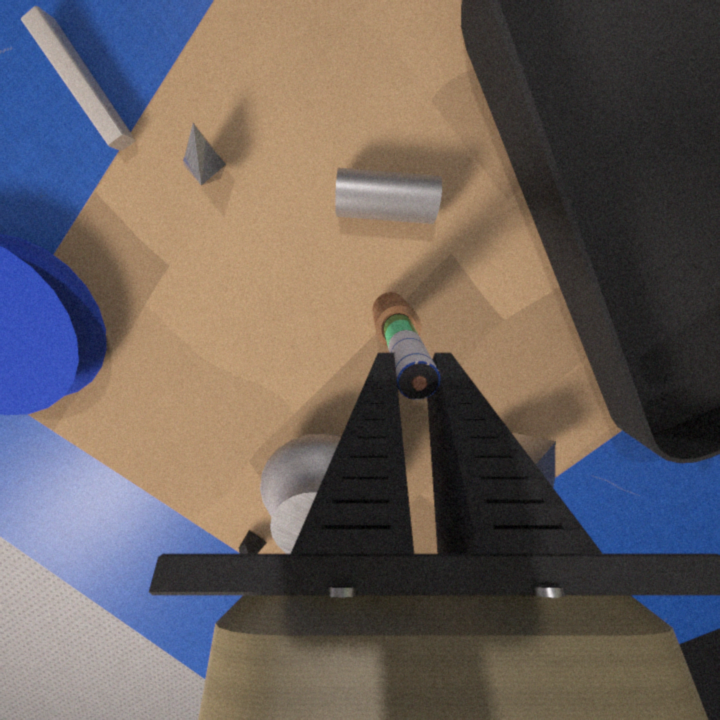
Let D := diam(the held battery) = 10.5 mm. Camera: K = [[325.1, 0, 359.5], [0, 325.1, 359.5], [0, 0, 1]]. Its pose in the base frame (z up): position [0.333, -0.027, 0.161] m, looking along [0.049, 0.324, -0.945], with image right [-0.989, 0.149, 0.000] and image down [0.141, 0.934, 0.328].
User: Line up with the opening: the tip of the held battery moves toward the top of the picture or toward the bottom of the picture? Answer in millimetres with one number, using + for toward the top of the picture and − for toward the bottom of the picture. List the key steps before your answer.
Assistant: Leading end at [398, 328], opening at [398, 328]
Gap along the axis ≈ 6.5 mm
Pushed straight in, it lands at [396, 324]
Its miss has a component of 4.3 px toward the top of the picture
Scale that way ≈ 2.55 px/mm
Offset = 4.3 / 2.55 = 1.7 mm
Answer: -1.7

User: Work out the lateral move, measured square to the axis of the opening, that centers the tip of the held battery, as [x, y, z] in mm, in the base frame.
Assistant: [-0.7, 1.8, 0.0]

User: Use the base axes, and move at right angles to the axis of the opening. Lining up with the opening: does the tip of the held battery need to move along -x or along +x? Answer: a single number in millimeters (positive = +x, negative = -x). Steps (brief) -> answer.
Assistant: Move right ≈ 0.9 mm, along [-0.99, 0.15, 0.00]
Move toward the bottom of the picture ≈ 1.7 mm, along [0.15, 0.99, 0.00]
x: 0.9 × -0.99 + 1.7 × 0.15 = -0.6 mm
Answer: -0.6

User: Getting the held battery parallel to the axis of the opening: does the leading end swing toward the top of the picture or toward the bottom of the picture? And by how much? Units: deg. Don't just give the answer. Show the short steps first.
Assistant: Leading end at [398, 328]
30 mm back along its center line: [410, 359]
If it were straight, that would be at [410, 353]
The difference has a component of 6.1 px toward the bottom of the picture
At about 3.42 px/mm, that's 6.1 / 3.42 = 1.8 mm
Its back end leans asin(1.8 / 30) = 3° that way, so its leading end points toward the top of the picture
Answer: 3 degrees down

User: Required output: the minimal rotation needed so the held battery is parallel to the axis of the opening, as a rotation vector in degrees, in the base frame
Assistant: [3, 0, 0]
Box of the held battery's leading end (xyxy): [384, 314, 412, 341]
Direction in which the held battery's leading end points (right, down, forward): [0.00, -0.38, 0.92]
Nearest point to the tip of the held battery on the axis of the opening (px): [400, 332]
